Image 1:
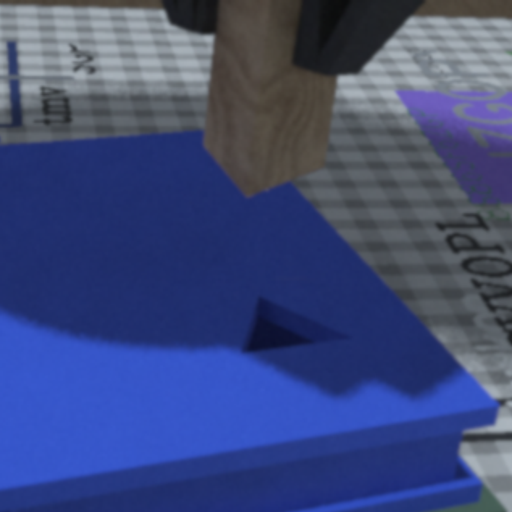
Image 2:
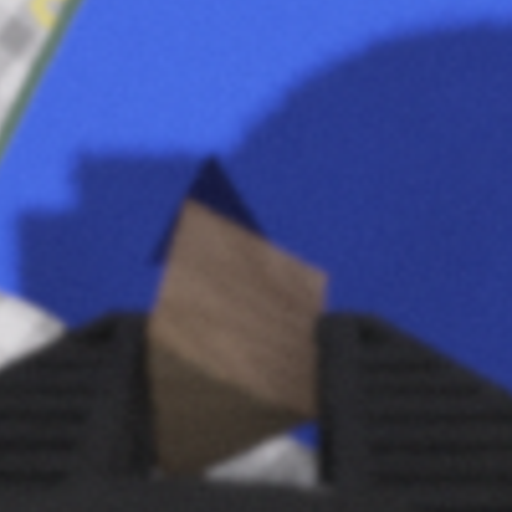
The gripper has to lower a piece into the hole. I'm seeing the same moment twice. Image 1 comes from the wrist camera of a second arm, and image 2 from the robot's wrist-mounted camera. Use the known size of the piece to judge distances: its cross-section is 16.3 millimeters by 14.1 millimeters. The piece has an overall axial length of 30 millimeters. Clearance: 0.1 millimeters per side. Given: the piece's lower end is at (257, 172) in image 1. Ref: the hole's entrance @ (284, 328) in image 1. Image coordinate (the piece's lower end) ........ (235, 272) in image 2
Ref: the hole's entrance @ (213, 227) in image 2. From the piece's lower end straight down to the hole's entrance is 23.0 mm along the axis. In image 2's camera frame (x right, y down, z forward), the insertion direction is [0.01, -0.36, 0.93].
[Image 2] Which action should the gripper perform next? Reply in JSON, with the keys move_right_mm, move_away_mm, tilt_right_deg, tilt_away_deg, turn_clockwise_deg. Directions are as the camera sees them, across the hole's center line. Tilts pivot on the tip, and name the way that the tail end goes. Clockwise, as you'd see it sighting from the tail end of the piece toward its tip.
{"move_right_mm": -3.2, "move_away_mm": 4.3, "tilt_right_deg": 1, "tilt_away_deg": -3, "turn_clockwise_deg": 29}
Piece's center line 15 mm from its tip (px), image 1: (272, 56)
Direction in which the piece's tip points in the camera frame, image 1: [-0.13, 0.81, 0.57]
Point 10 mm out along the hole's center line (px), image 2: (207, 258)
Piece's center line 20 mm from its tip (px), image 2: (217, 363)
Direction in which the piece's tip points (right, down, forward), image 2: [0.04, -0.40, 0.92]
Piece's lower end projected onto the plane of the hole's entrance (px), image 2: (246, 198)
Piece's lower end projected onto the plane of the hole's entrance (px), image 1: (246, 327)

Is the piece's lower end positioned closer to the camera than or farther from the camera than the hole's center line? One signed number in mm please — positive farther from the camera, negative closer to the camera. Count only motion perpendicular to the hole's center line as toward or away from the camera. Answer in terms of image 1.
-1
